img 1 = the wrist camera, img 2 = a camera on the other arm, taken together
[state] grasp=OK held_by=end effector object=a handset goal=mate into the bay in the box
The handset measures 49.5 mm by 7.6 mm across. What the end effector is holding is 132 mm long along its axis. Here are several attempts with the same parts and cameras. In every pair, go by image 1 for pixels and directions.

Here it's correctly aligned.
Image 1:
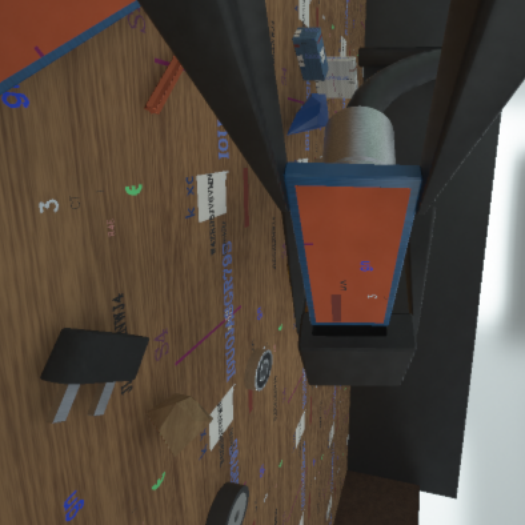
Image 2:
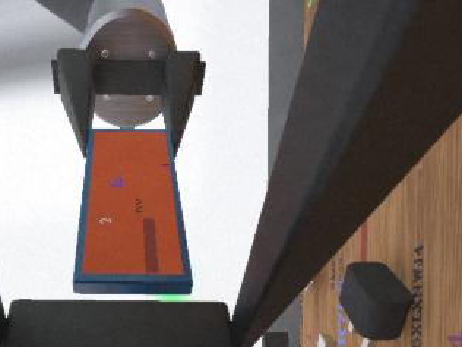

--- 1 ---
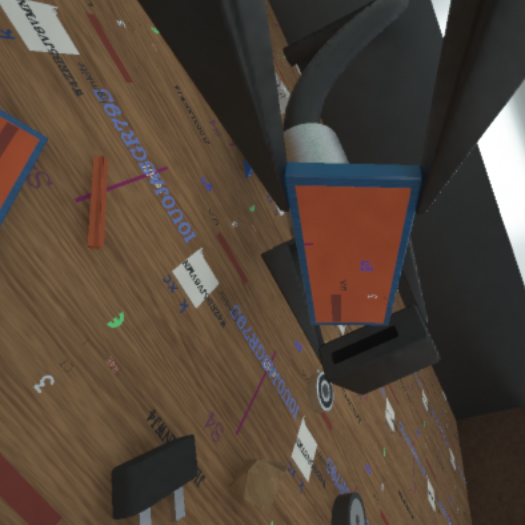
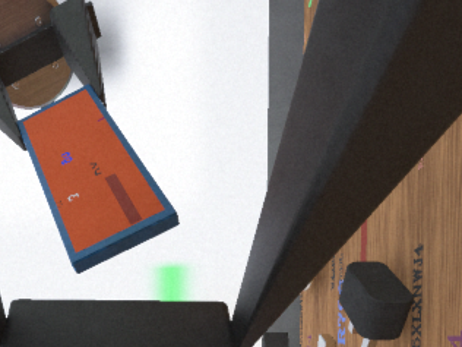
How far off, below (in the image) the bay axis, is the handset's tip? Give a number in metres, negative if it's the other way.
-0.0076
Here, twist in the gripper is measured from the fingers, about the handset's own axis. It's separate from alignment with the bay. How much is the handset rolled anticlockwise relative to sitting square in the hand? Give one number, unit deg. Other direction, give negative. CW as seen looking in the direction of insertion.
0
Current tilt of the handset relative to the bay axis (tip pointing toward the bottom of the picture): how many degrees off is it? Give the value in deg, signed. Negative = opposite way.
7
